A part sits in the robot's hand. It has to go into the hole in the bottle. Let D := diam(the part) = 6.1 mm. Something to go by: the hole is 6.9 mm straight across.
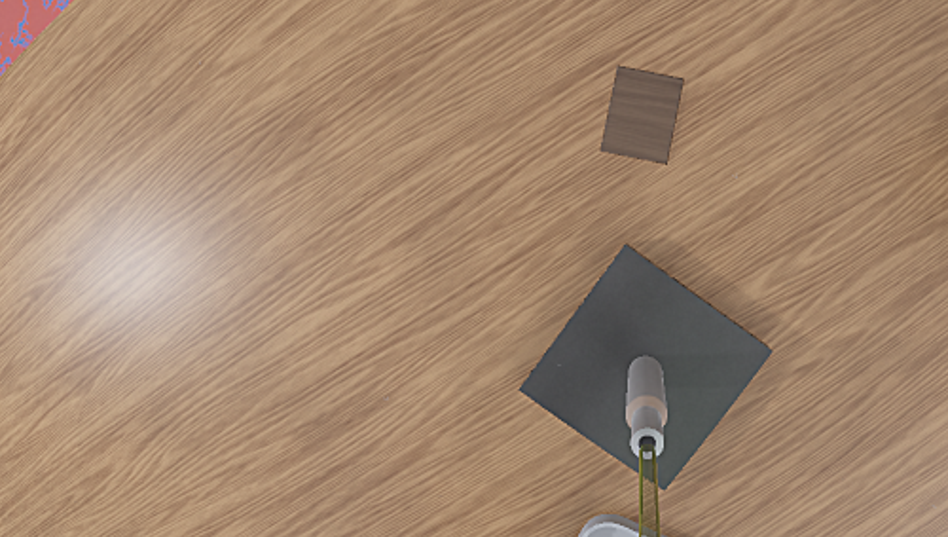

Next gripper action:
It's lined up and straight, so slide it straight in.
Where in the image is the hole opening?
(647, 443)
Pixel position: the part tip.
(647, 451)
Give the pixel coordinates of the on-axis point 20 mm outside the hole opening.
(647, 461)
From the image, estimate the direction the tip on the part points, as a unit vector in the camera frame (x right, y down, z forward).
[0.00, 0.00, 1.00]
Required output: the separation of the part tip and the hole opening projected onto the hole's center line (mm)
8.9 mm
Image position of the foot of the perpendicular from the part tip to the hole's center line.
(647, 451)
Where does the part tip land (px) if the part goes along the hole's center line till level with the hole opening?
(647, 443)
